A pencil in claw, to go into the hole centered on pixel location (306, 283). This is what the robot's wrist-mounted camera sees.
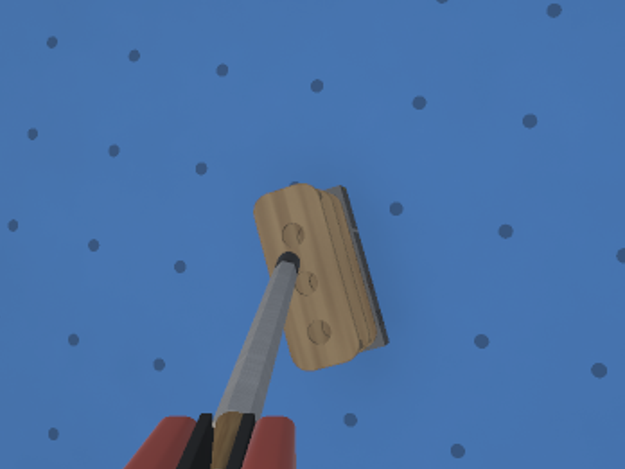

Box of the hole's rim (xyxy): [294, 271, 317, 295]

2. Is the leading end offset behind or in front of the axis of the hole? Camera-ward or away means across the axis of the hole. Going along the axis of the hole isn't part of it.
Behind
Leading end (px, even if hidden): (289, 261)
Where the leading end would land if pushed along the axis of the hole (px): (292, 261)

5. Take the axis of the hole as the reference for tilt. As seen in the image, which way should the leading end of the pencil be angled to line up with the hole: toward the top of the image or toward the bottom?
bottom

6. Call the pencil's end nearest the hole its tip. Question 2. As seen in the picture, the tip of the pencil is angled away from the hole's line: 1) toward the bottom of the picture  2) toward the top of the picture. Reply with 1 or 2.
2

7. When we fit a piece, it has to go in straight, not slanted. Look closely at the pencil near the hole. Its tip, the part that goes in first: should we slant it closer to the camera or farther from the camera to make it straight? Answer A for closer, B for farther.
A

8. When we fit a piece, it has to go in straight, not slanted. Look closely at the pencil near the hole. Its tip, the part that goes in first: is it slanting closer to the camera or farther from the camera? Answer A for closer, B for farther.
B
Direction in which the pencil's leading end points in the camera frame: [0.00, -0.21, 0.98]
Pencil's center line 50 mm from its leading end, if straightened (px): (235, 263)
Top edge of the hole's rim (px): (305, 271)
